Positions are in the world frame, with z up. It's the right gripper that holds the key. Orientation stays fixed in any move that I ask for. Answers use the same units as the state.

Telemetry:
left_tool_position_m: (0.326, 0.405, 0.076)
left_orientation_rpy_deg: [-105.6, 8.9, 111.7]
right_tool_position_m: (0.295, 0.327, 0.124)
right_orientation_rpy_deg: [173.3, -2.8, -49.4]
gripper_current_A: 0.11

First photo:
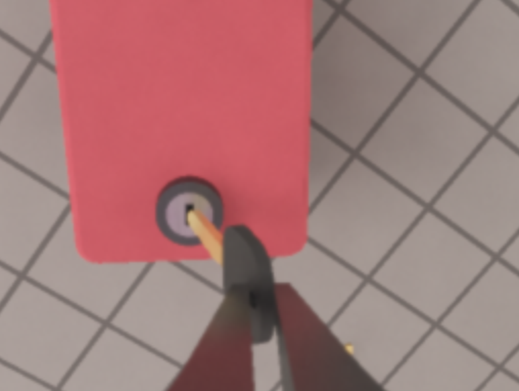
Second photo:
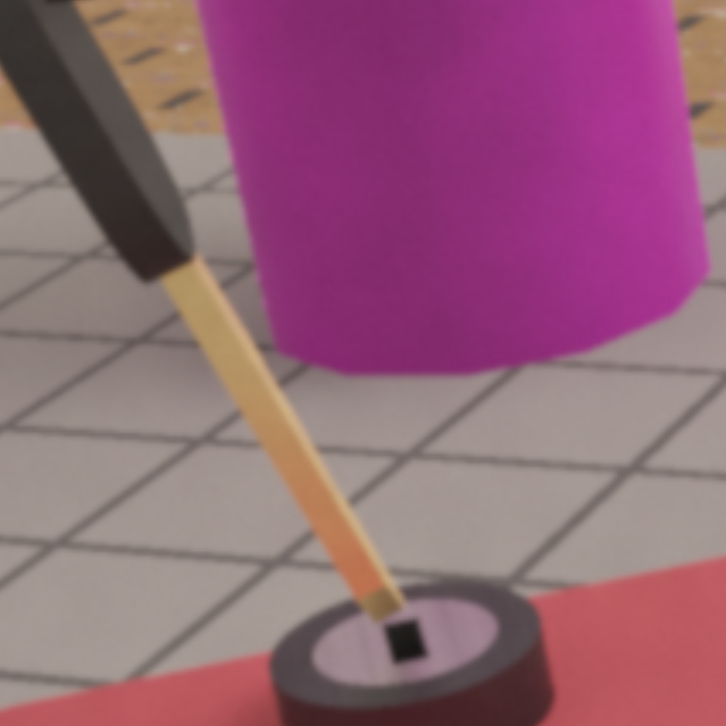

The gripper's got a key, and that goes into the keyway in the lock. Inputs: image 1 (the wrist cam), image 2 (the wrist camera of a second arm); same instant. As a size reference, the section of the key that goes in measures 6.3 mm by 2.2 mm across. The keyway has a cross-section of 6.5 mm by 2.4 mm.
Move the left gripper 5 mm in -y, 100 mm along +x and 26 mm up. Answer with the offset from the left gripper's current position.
(0.100, -0.005, 0.026)
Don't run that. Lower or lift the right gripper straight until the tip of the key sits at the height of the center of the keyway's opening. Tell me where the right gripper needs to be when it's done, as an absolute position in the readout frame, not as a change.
(0.295, 0.327, 0.121)
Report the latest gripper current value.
0.11 A
